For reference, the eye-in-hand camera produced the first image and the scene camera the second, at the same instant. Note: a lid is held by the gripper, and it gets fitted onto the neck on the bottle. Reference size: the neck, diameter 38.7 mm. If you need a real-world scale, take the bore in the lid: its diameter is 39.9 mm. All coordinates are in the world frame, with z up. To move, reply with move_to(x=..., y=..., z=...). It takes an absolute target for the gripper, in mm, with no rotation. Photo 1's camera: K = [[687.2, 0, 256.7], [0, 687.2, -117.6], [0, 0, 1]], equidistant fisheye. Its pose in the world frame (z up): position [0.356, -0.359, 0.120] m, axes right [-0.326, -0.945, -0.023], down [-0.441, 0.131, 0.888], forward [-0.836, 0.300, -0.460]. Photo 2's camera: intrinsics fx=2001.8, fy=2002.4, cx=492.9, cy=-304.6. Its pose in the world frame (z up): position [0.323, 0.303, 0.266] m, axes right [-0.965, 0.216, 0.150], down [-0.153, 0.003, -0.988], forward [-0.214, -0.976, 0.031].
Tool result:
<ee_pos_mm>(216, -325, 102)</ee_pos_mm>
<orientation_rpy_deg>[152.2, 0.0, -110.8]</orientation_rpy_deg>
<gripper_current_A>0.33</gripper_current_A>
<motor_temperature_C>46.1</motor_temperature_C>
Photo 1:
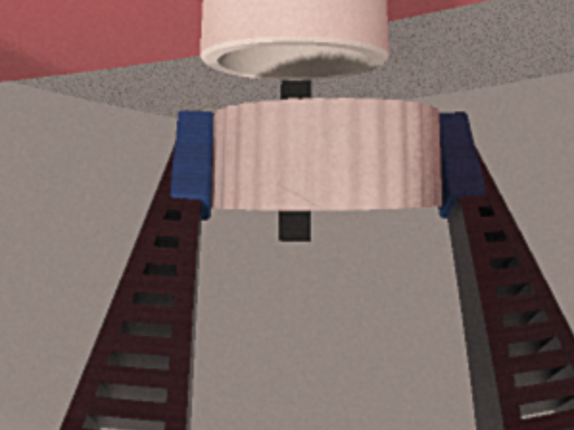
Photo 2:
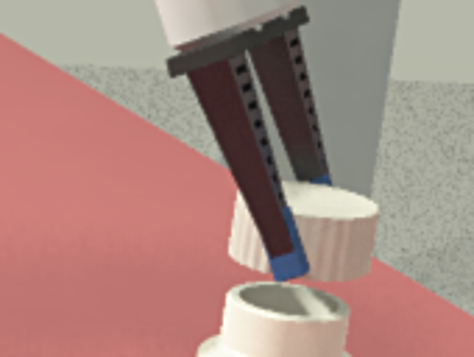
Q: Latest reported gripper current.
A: 0.33 A
